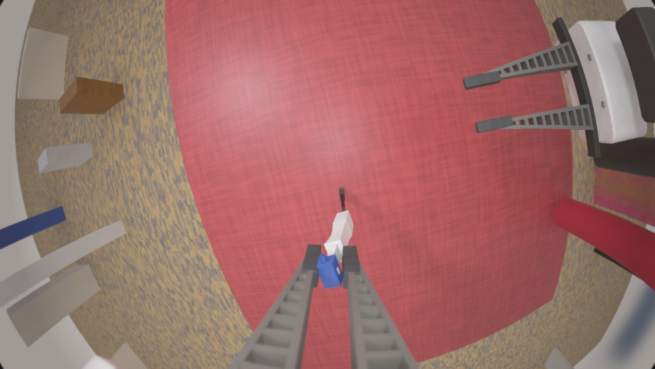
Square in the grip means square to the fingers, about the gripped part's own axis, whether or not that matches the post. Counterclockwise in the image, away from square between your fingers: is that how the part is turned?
Yes
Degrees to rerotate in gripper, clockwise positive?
+21.5°
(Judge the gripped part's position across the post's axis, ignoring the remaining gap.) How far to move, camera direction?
2.5 mm toward the camera.
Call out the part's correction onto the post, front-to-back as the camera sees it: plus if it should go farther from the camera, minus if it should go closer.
-2.5 mm
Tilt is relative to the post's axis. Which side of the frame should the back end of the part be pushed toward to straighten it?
Right
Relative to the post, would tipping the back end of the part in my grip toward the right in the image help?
Yes
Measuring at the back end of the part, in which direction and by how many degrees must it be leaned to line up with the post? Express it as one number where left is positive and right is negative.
-7.6°
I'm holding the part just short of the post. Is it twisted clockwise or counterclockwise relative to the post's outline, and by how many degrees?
Counterclockwise, 13.4 degrees.
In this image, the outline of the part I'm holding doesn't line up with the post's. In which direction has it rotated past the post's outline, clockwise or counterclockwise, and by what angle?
Counterclockwise, 13.4°.
